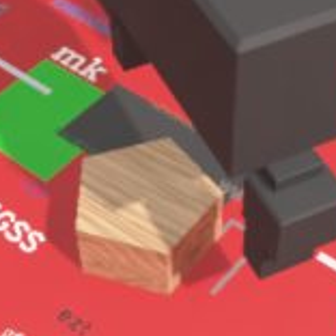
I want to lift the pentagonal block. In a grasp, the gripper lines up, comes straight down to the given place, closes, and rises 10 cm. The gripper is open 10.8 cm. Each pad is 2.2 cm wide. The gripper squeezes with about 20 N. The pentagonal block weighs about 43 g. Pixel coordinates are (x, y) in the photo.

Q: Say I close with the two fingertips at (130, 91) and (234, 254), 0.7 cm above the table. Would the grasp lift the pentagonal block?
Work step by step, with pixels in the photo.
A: Way in: clear.
The fingers overlap it by 2.2 cm from their tips.
They meet a corner or a slope.
That's too steep for friction to hold.
Answer: No.
